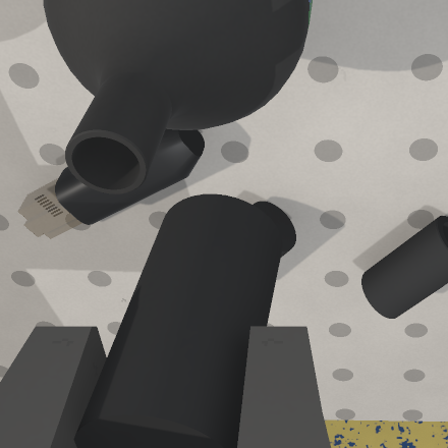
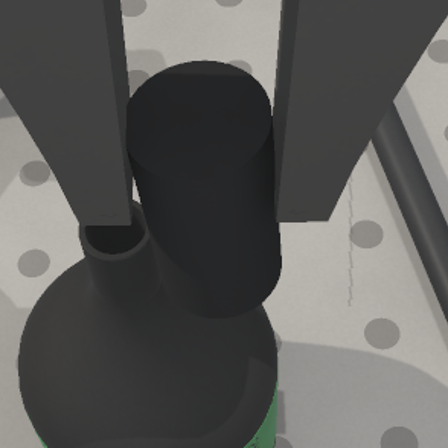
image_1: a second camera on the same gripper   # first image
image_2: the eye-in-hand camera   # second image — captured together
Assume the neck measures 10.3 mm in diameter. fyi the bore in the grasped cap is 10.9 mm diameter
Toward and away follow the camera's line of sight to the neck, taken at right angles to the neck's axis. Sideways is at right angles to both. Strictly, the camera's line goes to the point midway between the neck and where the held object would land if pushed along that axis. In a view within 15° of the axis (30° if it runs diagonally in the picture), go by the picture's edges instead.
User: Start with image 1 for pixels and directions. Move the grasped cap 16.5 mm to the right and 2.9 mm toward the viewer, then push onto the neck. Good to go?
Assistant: No. That move goes the wrong way. Tilt the grasped cap's rear end 3° to the right, pivoting on its leading end. Move the grasped cap 16.5 mm to the left and 2.9 mm toward the viewer. Then slide it straight on.
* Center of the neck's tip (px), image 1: (106, 164)
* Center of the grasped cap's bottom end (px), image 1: (222, 238)
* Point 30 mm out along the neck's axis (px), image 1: (4, 376)
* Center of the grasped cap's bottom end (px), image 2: (221, 266)
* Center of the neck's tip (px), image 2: (115, 227)
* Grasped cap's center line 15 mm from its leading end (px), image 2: (209, 198)
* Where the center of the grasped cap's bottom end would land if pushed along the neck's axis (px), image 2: (222, 279)
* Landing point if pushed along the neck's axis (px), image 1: (226, 219)
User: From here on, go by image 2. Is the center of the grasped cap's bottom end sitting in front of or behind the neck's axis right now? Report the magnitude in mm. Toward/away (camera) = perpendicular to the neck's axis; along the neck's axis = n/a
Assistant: 10.7 mm in front
